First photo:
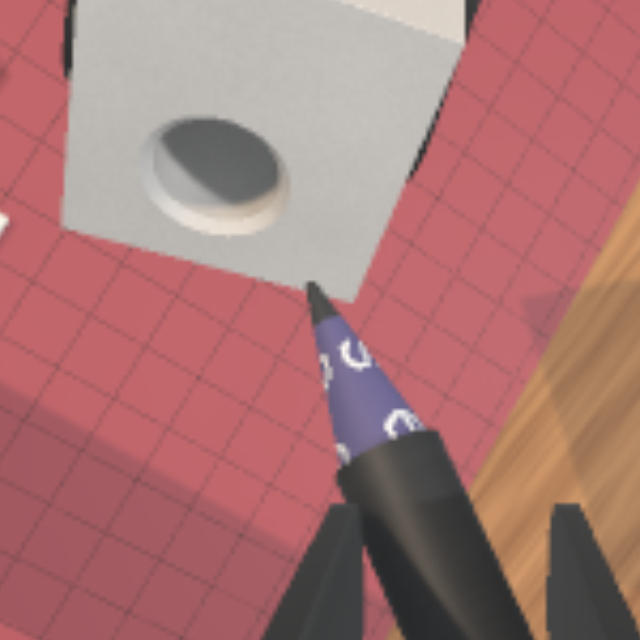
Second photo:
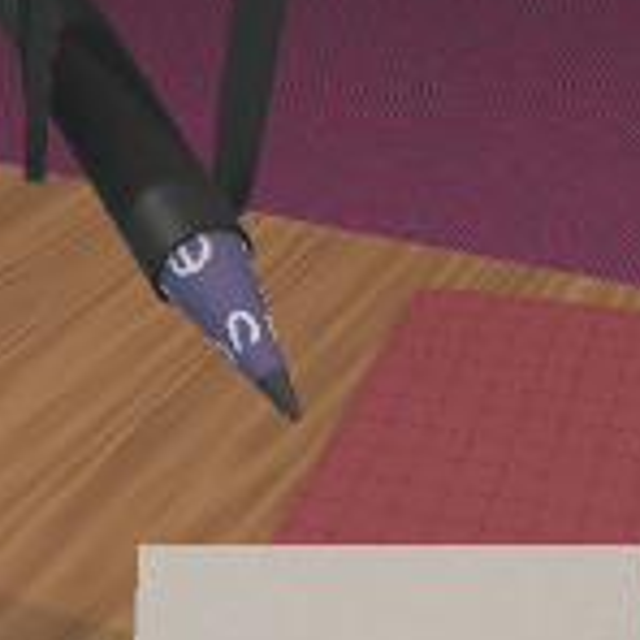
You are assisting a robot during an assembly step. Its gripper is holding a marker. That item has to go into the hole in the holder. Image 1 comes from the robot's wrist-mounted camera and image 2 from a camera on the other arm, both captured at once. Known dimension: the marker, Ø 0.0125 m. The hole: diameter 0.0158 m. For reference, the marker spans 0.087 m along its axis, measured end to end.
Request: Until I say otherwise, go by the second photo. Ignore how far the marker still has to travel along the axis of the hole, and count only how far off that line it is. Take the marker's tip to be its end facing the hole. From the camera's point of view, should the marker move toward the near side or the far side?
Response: Toward the far side.
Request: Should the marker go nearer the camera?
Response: No
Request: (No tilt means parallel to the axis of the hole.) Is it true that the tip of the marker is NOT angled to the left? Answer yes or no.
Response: yes
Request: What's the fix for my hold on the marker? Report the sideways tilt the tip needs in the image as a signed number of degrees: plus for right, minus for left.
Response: -30°
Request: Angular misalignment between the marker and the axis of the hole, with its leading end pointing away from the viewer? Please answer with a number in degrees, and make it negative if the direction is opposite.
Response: -12
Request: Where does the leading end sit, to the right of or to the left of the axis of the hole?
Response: left
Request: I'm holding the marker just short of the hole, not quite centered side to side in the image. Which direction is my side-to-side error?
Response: Leftward.
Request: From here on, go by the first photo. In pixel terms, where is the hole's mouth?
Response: (215, 179)
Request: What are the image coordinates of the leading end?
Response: (310, 283)
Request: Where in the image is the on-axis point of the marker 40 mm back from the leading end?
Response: (454, 606)
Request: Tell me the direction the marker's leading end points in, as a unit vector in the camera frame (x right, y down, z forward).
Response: [-0.41, -0.88, 0.24]
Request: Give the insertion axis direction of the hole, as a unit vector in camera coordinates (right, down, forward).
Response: [0.01, -0.81, 0.59]
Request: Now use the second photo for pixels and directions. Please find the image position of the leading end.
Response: (297, 418)
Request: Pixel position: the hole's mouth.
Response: (416, 584)
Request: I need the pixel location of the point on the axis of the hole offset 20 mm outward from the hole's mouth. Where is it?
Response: (416, 405)
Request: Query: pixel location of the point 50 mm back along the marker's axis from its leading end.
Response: (101, 101)
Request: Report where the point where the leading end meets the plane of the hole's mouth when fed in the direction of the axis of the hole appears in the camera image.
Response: (294, 580)
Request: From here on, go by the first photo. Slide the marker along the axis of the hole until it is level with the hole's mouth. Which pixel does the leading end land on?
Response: (323, 184)
